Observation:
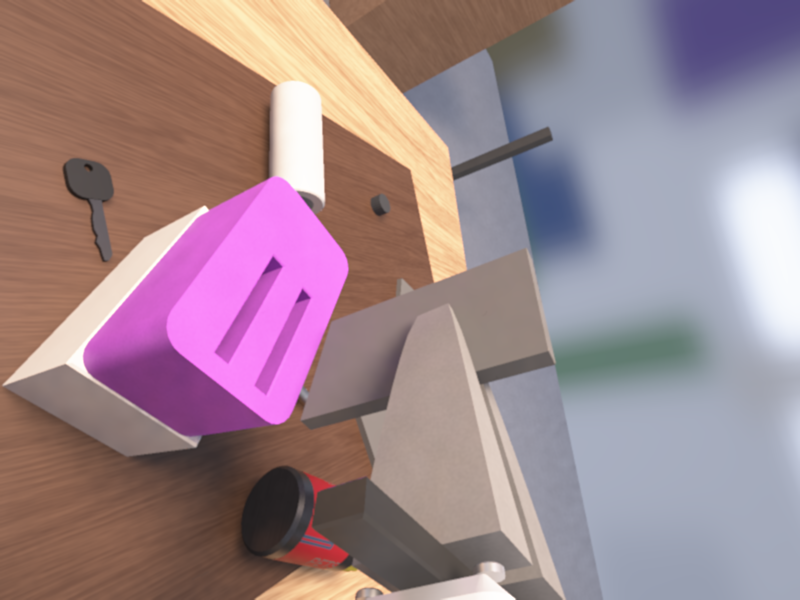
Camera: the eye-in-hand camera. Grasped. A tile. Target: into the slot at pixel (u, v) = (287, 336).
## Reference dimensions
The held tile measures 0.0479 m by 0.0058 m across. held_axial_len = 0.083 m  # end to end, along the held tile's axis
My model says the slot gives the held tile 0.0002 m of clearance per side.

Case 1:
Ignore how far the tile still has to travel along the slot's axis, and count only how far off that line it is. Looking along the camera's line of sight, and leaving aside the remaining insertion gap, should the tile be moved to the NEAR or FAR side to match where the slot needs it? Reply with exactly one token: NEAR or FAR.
NEAR

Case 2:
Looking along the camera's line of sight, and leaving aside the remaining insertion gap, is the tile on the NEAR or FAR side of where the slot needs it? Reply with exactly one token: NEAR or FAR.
FAR

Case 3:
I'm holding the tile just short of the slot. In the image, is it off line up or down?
down

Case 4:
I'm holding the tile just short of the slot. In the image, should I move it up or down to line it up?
up

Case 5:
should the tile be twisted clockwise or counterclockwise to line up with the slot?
counterclockwise

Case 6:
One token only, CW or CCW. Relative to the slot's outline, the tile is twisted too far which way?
CW

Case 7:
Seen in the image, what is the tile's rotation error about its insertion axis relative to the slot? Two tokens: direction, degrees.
clockwise 2

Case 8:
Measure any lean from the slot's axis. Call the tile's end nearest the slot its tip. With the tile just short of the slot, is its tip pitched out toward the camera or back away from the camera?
Out toward the camera

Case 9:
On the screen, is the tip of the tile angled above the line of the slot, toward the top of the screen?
No
